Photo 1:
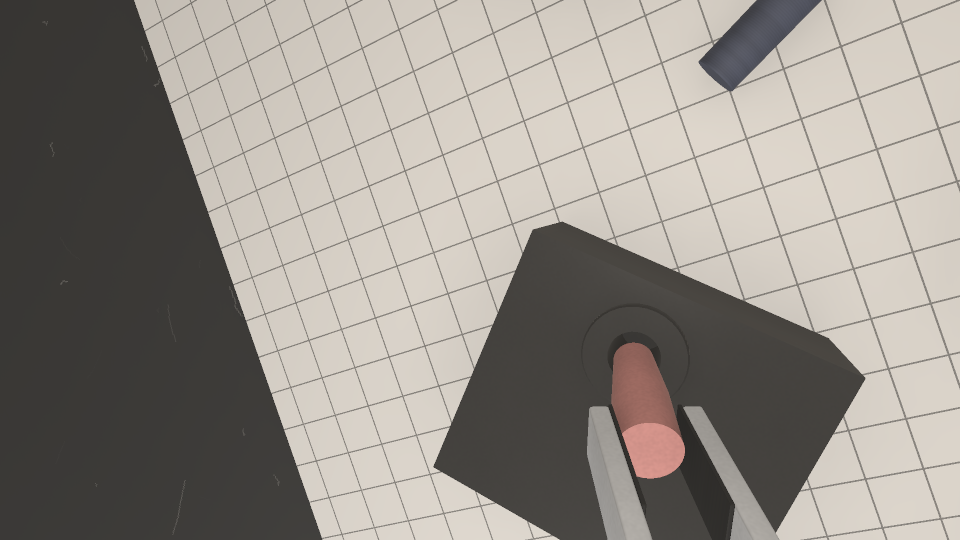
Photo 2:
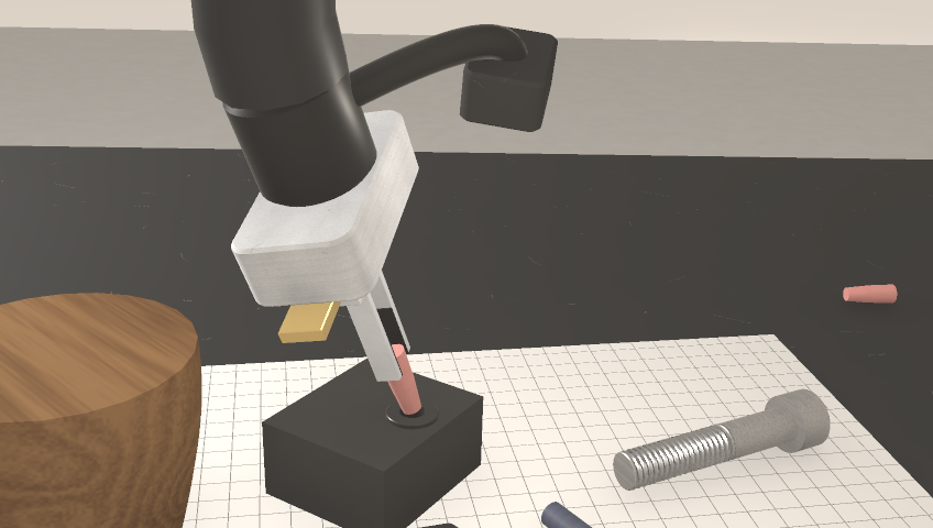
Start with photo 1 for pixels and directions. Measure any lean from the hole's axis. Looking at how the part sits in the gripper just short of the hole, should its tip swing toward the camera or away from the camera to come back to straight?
Its tip should swing 13° away from the camera.

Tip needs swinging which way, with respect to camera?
Away from the camera.

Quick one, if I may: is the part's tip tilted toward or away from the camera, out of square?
Toward

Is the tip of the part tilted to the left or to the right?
The tip is tilted to the left.
